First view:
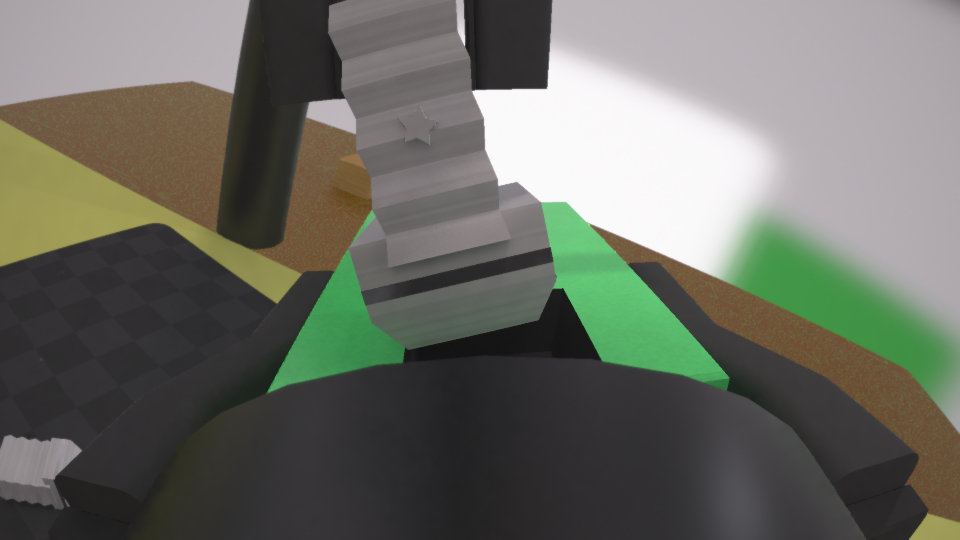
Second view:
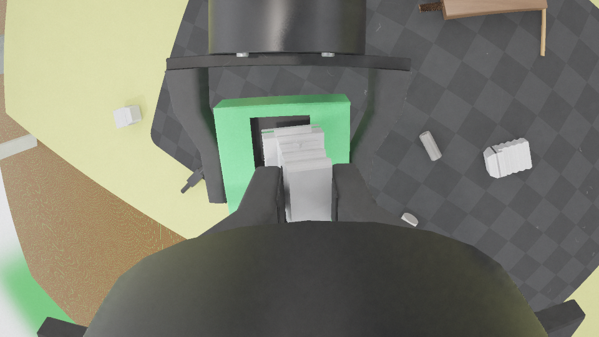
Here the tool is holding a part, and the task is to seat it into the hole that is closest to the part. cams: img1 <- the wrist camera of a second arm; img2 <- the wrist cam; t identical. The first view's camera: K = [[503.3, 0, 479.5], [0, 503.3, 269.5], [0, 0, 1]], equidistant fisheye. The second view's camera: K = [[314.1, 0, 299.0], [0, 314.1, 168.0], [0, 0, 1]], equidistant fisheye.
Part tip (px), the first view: [470, 311]
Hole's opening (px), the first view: [495, 326]
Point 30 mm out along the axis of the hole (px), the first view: [490, 117]
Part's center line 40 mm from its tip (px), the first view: [403, 35]
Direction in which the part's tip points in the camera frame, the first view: [0.22, 0.93, 0.28]
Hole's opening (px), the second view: [281, 144]
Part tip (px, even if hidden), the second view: [289, 146]
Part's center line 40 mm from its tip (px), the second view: [309, 198]
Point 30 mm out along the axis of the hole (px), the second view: [276, 174]
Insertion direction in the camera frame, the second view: [0.00, -0.42, 0.91]
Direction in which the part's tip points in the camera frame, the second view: [-0.19, -0.48, 0.86]
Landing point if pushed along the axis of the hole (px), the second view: [289, 144]
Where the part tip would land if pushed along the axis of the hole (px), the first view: [471, 327]

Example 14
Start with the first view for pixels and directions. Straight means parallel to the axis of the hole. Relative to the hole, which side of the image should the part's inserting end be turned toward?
Left

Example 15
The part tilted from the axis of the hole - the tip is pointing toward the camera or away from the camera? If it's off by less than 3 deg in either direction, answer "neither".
Toward

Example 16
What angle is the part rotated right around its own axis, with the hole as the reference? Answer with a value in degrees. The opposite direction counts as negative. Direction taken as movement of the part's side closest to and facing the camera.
0

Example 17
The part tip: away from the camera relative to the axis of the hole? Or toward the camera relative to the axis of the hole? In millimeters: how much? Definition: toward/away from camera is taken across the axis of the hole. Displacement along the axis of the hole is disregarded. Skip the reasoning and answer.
0.0 mm

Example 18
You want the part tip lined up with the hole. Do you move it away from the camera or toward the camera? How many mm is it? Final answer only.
0.0 mm

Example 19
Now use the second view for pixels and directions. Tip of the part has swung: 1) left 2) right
1

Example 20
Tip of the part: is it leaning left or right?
Left.
